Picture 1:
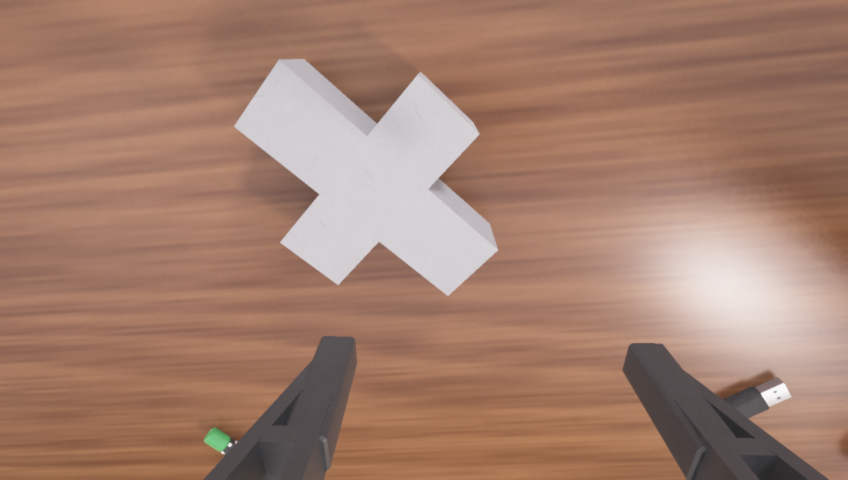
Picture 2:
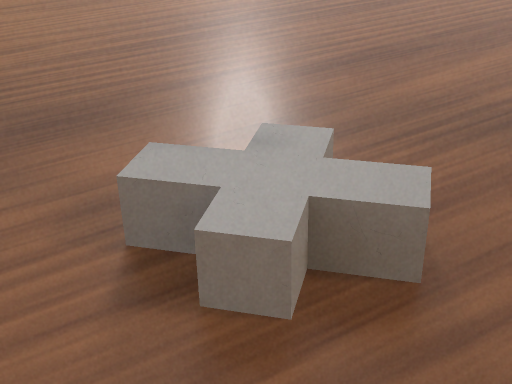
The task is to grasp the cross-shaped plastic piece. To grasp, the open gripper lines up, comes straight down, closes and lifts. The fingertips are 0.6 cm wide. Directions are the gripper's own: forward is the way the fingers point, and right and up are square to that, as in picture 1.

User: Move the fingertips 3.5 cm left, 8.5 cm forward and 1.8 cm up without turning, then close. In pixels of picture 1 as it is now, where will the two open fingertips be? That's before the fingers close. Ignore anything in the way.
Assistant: (305, 179) and (460, 181)

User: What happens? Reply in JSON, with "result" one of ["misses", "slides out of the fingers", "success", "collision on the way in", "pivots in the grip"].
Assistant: {"result": "success"}
